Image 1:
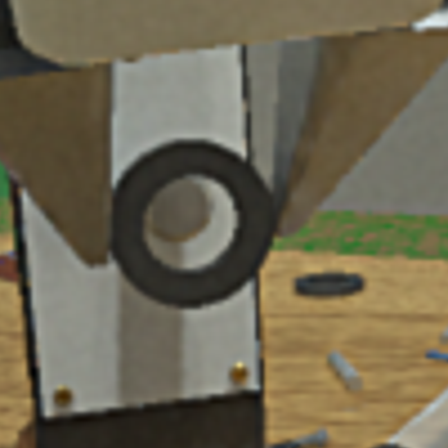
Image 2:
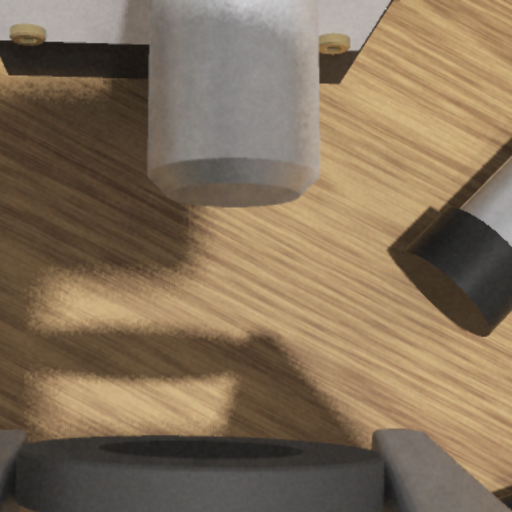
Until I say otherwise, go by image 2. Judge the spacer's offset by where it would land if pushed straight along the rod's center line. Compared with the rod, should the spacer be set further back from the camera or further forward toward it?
Further back

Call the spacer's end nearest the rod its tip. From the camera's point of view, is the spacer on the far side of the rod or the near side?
The near side

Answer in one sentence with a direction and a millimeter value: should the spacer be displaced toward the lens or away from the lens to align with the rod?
It should be displaced 1.2 mm away from the lens.

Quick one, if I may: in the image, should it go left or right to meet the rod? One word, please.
right
